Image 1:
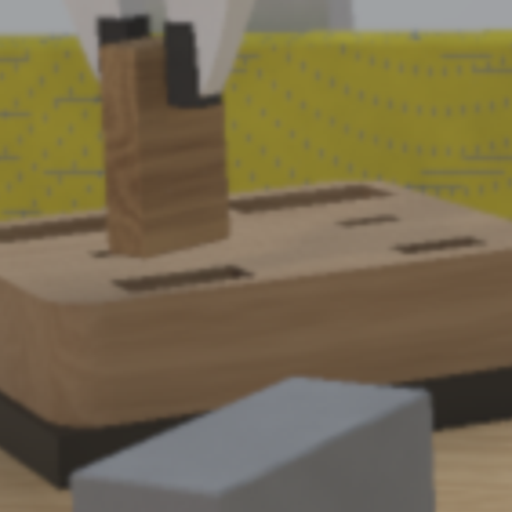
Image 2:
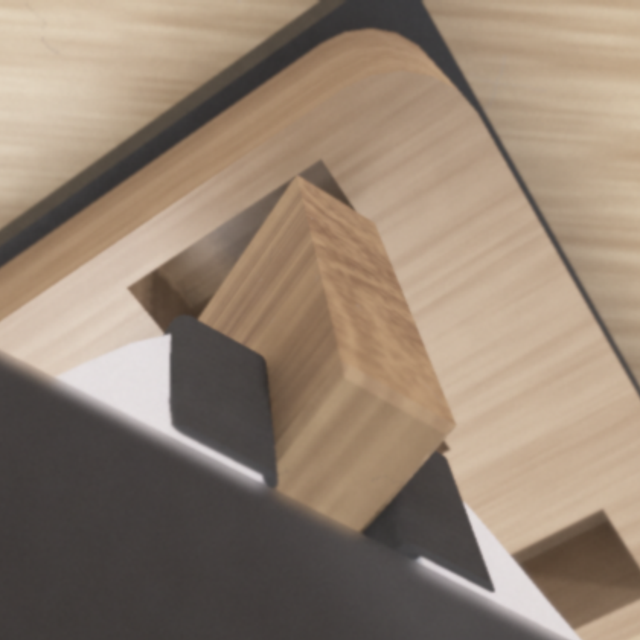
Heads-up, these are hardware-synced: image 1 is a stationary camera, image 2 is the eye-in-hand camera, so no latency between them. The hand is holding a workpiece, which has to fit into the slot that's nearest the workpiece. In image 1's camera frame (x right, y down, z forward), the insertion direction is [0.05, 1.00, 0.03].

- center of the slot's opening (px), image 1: [182, 278]
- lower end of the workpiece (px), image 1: [170, 247]
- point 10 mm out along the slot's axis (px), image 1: [180, 235]
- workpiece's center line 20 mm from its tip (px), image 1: [166, 160]
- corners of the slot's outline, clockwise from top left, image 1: [106, 281], [232, 265], [258, 276], [130, 293]
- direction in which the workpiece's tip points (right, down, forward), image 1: [0.05, 1.00, 0.03]
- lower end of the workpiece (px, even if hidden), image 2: [272, 285]
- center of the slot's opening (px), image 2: [252, 268]
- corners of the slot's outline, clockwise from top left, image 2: [126, 287], [321, 158], [381, 249], [191, 366]
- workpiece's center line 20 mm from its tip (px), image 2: [282, 360]
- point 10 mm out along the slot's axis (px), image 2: [255, 300]
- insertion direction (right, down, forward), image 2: [-0.01, -0.49, 0.87]
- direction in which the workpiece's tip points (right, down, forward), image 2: [-0.01, -0.49, 0.87]
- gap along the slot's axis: 7.6 mm
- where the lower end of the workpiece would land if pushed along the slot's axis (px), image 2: [269, 262]
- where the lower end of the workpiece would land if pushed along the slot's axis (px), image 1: [171, 279]

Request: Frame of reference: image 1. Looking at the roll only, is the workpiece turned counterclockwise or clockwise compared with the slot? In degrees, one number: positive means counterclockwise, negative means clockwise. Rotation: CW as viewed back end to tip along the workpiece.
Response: 23

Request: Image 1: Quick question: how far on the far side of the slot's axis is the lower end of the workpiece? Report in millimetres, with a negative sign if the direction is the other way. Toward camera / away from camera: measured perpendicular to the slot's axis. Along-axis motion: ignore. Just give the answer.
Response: -0.4

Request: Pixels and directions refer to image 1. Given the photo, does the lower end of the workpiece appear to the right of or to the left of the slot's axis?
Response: left

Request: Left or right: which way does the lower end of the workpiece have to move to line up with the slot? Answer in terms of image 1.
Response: right

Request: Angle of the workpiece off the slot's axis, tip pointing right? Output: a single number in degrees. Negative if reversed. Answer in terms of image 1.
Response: 0

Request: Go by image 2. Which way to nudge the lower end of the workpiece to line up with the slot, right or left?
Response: left

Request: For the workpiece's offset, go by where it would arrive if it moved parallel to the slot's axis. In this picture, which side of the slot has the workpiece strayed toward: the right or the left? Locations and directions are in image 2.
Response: It has strayed toward the right.
